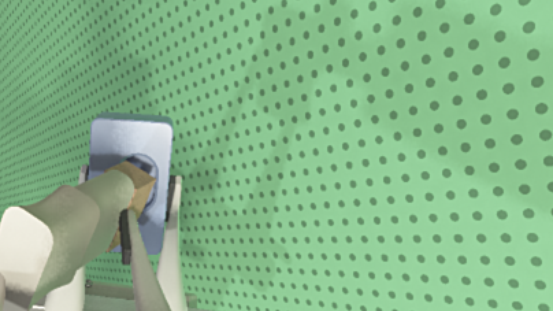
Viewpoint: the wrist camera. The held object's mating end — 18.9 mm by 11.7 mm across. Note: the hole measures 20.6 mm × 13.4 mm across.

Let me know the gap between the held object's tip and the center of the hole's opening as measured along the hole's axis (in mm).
2

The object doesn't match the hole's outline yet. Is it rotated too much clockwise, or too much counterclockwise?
It's rotated too much clockwise.

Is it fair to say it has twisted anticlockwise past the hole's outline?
No

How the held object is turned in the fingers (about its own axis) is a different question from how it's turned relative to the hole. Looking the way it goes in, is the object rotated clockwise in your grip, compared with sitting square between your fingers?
Yes

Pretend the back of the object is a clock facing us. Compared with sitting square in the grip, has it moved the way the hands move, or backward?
It has moved the way the hands move, 20.7°.

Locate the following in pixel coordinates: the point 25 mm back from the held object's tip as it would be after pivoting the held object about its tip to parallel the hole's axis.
(129, 217)

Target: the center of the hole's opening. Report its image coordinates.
(136, 184)

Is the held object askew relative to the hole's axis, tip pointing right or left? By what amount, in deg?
20.9° right

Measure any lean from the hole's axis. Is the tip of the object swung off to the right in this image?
Yes.

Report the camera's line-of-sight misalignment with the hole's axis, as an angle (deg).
15.2

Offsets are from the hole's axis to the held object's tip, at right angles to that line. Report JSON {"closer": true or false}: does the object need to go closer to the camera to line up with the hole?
{"closer": true}

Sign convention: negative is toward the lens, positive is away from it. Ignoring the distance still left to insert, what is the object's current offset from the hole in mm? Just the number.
4

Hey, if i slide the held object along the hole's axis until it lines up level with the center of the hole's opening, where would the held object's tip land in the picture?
(135, 194)
